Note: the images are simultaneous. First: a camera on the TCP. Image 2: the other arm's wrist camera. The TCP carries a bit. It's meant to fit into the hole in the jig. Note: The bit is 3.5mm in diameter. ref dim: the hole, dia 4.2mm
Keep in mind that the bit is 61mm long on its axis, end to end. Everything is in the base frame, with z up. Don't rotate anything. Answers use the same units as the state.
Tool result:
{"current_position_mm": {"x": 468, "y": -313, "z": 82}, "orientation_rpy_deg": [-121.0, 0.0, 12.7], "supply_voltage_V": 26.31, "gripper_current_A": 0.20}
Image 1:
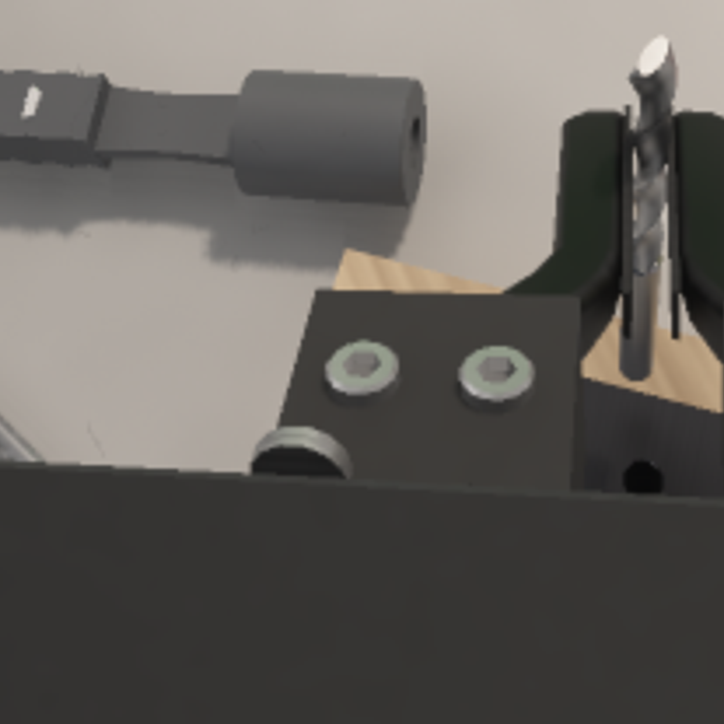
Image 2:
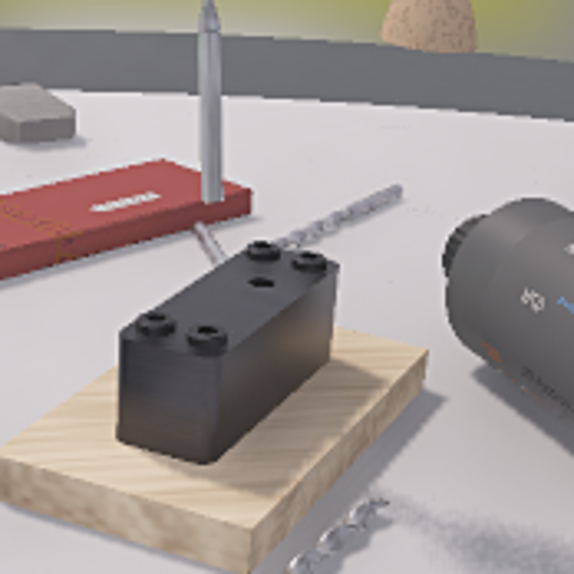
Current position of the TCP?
{"x": 468, "y": -313, "z": 82}

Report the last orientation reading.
[-121.0, 0.0, 12.7]
